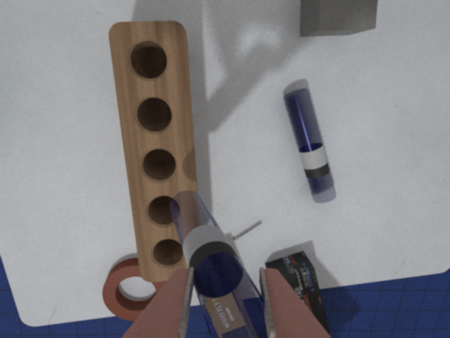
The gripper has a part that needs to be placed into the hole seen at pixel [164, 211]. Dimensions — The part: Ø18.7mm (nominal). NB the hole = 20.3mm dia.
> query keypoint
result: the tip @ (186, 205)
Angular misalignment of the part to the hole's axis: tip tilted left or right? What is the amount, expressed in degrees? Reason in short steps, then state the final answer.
Tip at (186, 205)
50 mm back along its center line: (208, 252)
If it were straight, that would be at (185, 254)
The difference has a component of 22.6 px right
At about 2.48 px/mm, that's 22.6 / 2.48 = 9.1 mm
Its back end leans asin(9.1 / 50) = 10° that way, so its tip points left
So: left, 10°
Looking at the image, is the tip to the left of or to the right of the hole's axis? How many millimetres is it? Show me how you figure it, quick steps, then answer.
Tip at (186, 205), hole at (164, 211)
Gap along the axis ≈ 28.6 mm
Pushed straight in, it lands at (187, 188)
Its miss has a component of 20.3 px right
Scale that way ≈ 1.58 px/mm
Offset = 20.3 / 1.58 = 12.8 mm
So: right, 12.8 mm
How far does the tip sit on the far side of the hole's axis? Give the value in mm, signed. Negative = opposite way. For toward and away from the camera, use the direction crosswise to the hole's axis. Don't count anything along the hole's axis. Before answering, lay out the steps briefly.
Tip at (186, 205), hole at (164, 211)
Gap along the axis ≈ 28.6 mm
Pushed straight in, it lands at (187, 188)
Its miss has a component of 25.4 px to the near side
Scale that way ≈ 1.46 px/mm
Offset = 25.4 / 1.46 = 17.4 mm
So: -17.4
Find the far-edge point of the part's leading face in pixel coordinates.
(184, 219)
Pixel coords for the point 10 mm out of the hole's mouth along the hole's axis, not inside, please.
(162, 217)
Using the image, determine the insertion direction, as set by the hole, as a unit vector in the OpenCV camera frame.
[-0.10, -0.28, 0.95]
